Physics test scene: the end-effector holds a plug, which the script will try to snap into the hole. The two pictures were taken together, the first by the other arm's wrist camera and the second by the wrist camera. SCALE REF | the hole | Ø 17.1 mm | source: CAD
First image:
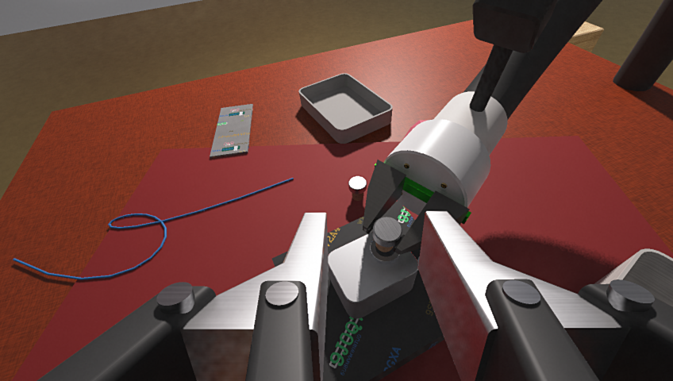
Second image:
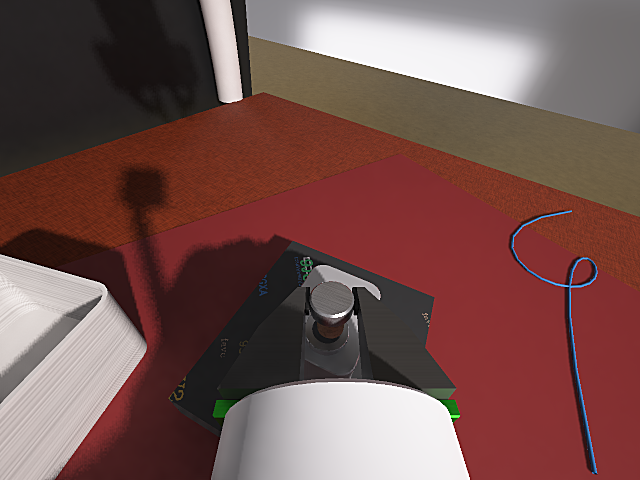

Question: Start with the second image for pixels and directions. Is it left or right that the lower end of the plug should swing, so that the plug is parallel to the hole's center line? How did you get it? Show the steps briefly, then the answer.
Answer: Lower end at [330, 326]
20 mm back along its center line: [331, 305]
If it were straight, that would be at [335, 307]
The difference has a component of 3.9 px left
At about 1.93 px/mm, that's 3.9 / 1.93 = 2.0 mm
Its tail end leans asin(2.0 / 20) = 6° that way, so its lower end points right
So: Left

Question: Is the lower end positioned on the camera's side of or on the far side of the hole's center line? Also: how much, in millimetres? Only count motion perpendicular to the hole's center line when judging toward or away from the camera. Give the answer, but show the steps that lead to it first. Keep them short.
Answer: The second image: lower end at [330, 326], hole at [326, 329]
The first image: lower end at [384, 243], hole at [385, 247]
Let g be the gap along the axis, d the offset away from the second image's camera, and s the offset to the right in the second image
s ≈ 1.7 mm
In the second image it looks 2.1 mm out along the axis: 0.48 g + 0.88 d - 0.01 s = 2.1
In the first image it looks 3.3 mm out along the axis: 0.51 g - 0.65 d + 0.56 s = 3.3
Solving: g = 4.5 mm, d = -0.1 mm
So: Camera's side, 0.1 mm

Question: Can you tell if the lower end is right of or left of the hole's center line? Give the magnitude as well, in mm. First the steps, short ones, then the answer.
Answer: Lower end at [330, 326], hole at [326, 329]
Gap along the axis ≈ 4.5 mm
Pushed straight in, it lands at [329, 330]
Its miss has a component of 2.9 px right
Scale that way ≈ 1.73 px/mm
Offset = 2.9 / 1.73 = 1.7 mm
So: Right, 1.7 mm
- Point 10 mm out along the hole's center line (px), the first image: [386, 241]
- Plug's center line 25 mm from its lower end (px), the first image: [387, 229]
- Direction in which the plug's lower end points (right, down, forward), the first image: [0.03, 0.58, 0.81]
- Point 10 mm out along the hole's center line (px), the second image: [328, 320]
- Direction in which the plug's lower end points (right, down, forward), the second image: [0.00, 0.75, 0.66]
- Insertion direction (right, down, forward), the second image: [-0.09, 0.71, 0.70]
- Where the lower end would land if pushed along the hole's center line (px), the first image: [384, 246]
